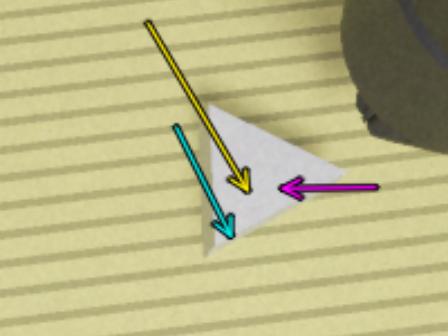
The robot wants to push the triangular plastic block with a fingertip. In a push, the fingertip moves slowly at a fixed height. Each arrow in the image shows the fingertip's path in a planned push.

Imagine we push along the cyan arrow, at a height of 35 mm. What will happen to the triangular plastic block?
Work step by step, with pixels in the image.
The push goes from (175, 126) to (230, 235).
In the image, it goes mostly down.
The center of mass is at (248, 183). Projected to the push's height, it's at (255, 175).
The push's line passes left of the center of mass.
Pushing down, left of the center of mass, turns it counterclockwise.
Answer: It slides, and turns counterclockwise by about 20° (seen from above).
